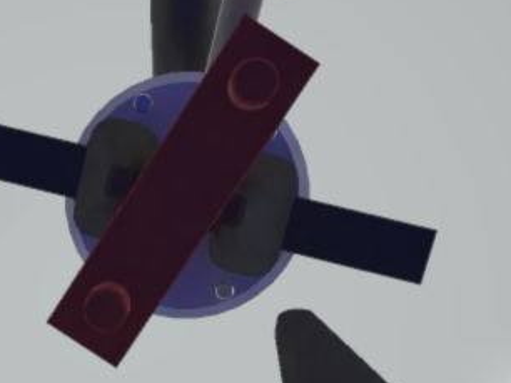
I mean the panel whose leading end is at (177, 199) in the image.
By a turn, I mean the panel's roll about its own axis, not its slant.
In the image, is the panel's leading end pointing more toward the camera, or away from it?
Toward
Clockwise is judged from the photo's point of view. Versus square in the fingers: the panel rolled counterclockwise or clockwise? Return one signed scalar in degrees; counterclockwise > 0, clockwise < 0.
-19.4
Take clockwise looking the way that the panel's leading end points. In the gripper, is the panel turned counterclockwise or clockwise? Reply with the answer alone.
Counterclockwise
